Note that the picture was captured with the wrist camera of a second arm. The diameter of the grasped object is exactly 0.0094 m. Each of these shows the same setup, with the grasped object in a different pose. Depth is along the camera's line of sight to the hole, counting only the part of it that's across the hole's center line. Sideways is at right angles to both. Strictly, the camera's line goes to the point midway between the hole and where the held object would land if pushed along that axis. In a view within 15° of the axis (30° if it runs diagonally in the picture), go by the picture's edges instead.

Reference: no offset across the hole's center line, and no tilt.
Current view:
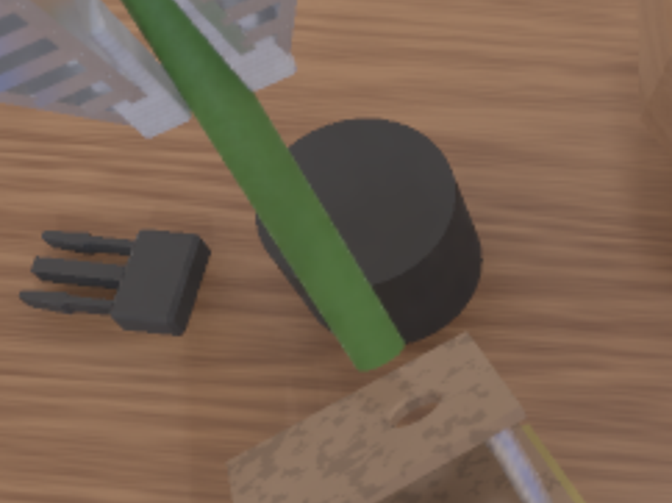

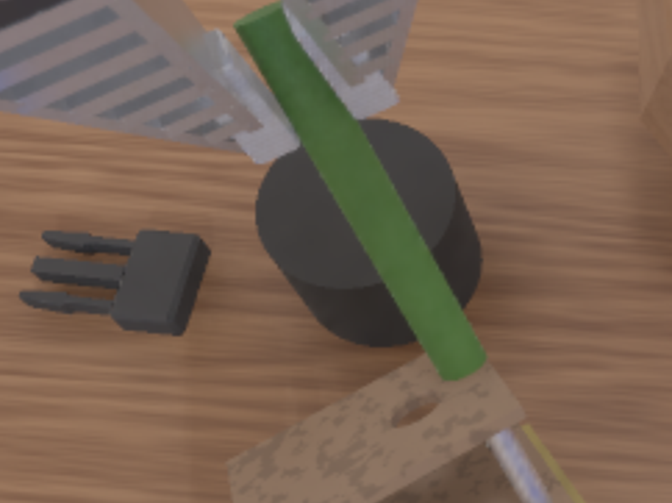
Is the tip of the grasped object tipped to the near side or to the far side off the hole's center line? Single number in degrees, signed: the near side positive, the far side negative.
-1

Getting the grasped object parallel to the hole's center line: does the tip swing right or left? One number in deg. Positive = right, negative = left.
0

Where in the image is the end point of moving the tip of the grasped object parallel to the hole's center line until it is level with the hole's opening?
(466, 369)

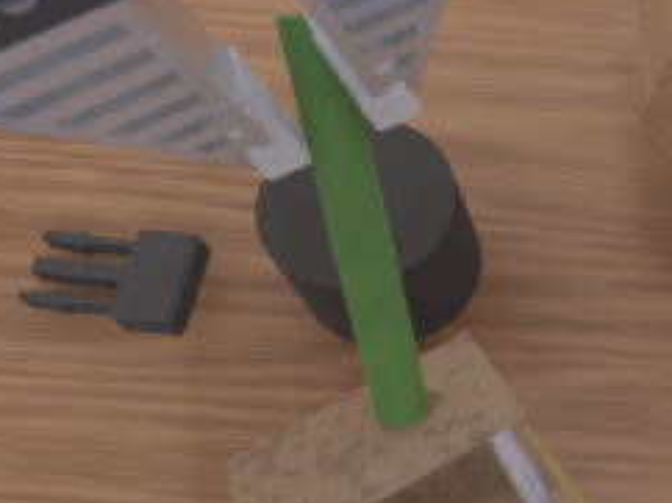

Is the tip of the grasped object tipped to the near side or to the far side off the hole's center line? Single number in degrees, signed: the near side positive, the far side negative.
1

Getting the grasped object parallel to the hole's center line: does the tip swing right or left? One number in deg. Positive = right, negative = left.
17

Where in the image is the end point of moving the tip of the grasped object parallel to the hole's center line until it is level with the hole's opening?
(408, 423)

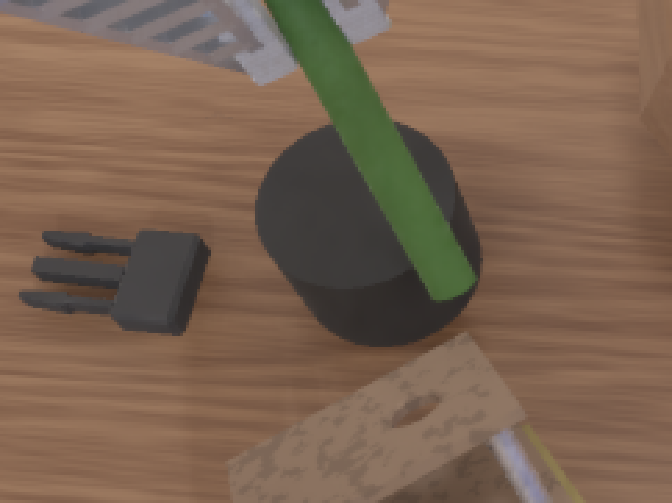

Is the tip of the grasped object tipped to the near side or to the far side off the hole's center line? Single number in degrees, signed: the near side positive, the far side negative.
0

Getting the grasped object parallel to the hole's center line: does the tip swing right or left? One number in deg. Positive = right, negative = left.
0

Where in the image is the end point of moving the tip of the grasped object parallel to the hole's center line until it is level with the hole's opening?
(473, 322)

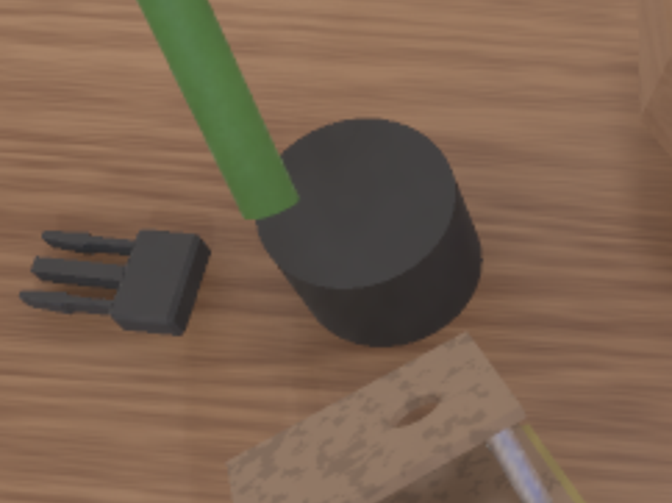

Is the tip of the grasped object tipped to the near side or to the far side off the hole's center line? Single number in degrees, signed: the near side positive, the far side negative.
1

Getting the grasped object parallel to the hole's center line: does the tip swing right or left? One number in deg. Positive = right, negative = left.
7

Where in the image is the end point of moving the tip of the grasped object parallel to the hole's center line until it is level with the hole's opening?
(394, 403)

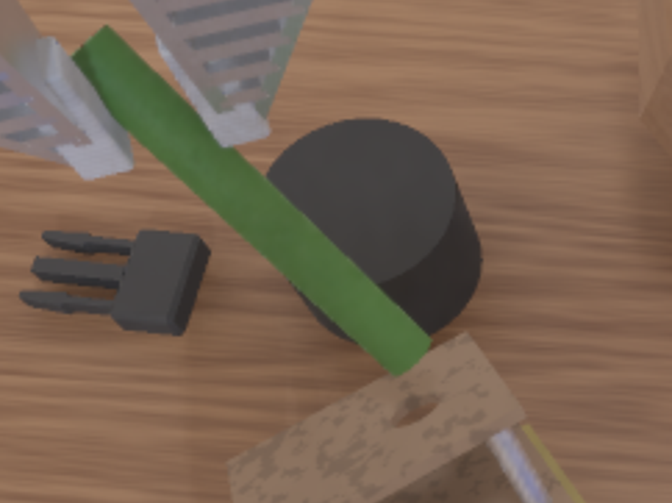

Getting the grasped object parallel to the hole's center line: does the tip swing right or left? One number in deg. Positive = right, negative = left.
-15

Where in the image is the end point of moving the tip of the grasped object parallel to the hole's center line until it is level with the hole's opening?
(435, 397)

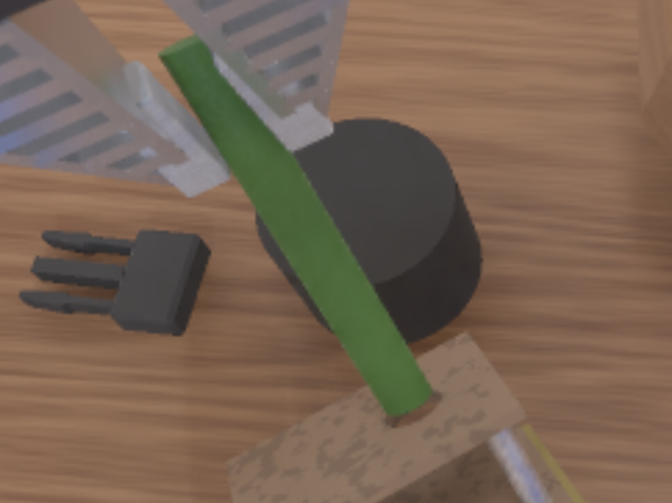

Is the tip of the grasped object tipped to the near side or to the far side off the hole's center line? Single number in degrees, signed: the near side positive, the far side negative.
0

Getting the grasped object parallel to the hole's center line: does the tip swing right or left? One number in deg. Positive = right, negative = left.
0

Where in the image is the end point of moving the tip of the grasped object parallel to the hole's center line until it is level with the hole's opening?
(413, 408)
